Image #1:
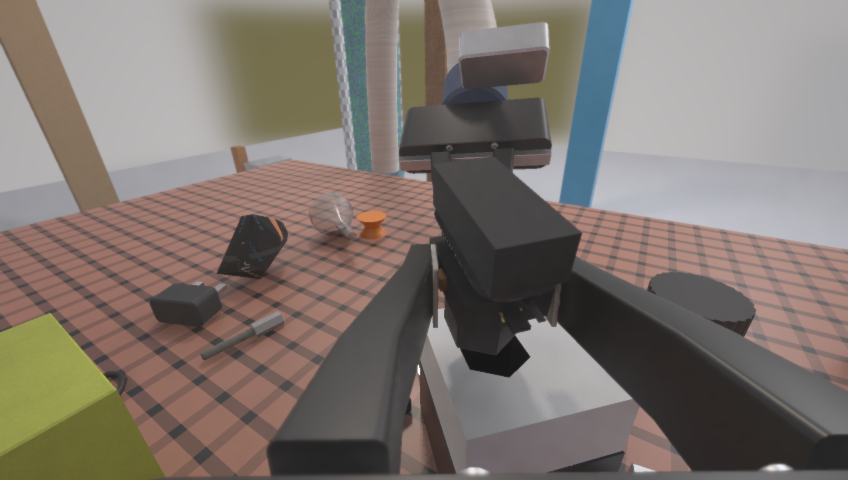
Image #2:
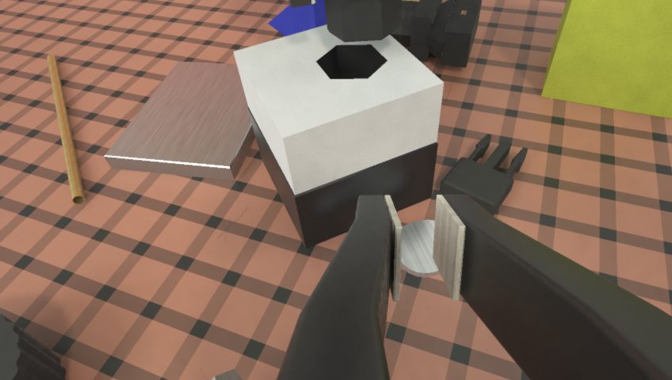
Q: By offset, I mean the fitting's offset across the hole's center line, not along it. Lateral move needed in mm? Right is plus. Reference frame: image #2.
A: -6 mm
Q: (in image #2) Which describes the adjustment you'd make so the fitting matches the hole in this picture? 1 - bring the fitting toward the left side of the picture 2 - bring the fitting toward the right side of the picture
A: 1
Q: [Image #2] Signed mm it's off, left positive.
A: -6 mm
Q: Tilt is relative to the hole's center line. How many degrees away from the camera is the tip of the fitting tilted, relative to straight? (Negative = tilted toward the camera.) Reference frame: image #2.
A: -9°
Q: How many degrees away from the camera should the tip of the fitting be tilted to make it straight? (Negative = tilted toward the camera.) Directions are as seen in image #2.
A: 9°
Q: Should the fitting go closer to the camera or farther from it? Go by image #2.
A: Closer
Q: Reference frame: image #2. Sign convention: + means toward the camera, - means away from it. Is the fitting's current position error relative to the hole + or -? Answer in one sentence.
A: The error is -.
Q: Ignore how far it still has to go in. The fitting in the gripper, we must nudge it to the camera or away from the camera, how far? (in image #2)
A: To the camera, 1 mm.
